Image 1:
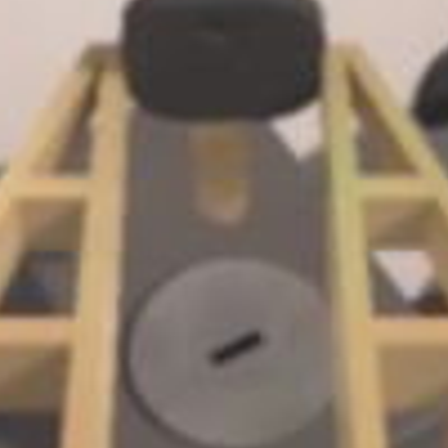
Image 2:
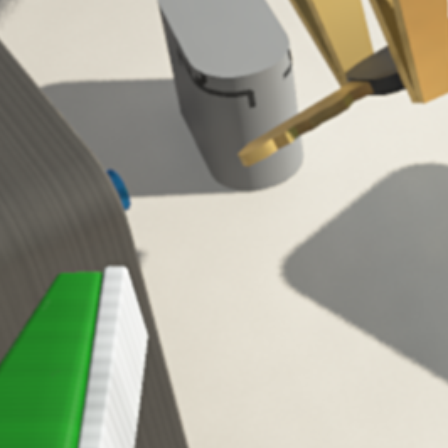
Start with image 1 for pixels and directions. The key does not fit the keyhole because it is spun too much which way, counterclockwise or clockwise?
clockwise

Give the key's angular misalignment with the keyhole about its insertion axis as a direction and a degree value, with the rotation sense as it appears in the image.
clockwise 29 deg

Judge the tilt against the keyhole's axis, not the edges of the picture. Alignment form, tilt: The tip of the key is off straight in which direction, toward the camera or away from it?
The tip is off straight by 7° away from the camera.

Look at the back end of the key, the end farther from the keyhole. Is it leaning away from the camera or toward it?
Toward it

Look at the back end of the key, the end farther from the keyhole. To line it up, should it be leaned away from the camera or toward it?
Away

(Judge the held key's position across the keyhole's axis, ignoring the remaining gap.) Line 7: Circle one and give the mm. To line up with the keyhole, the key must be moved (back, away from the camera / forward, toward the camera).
Forward, toward the camera, 4.3 mm

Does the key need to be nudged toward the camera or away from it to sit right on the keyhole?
Toward it

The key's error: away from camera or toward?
Away from the camera.
